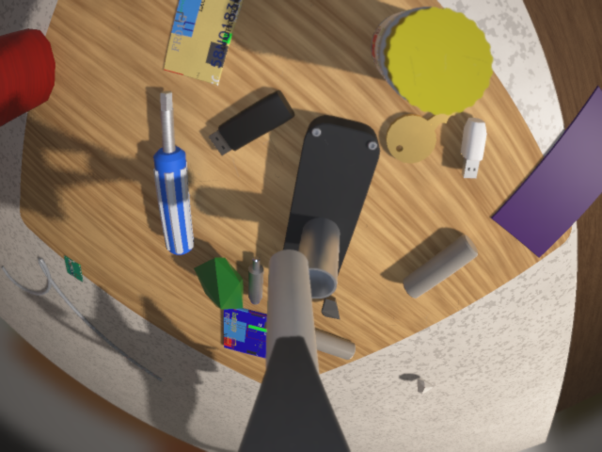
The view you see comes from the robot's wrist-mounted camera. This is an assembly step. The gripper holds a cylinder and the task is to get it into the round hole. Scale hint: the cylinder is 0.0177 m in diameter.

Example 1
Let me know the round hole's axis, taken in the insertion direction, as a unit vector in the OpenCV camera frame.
[0.13, -0.59, 0.79]
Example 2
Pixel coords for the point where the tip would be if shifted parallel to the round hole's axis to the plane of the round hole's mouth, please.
(289, 257)
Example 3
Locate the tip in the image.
(288, 262)
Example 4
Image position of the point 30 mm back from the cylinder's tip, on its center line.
(290, 315)
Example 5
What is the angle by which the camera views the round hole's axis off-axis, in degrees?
48°
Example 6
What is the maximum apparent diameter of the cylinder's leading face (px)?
33 px
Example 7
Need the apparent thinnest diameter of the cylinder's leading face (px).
24 px
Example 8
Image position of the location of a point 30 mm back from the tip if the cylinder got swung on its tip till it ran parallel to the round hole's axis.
(275, 315)
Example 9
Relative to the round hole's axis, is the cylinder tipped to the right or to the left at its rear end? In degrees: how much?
right, 10°
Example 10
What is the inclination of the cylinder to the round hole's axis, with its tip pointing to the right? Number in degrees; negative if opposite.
-10
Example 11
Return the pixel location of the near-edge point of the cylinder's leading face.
(289, 250)
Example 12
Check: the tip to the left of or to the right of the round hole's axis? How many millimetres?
left, 13.9 mm
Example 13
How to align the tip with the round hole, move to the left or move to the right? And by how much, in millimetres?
right, 13.9 mm
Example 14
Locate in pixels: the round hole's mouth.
(314, 284)
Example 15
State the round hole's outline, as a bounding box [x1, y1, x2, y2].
[294, 270, 334, 297]
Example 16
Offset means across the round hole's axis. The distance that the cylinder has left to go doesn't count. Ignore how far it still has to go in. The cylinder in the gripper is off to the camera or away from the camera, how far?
To the camera, 14.8 mm.
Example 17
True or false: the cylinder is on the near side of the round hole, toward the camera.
True
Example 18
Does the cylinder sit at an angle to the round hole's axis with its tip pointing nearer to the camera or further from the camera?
further
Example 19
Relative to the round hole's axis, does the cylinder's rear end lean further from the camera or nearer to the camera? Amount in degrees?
nearer, 2°
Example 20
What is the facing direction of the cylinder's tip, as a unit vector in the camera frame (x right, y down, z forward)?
[-0.05, -0.58, 0.81]
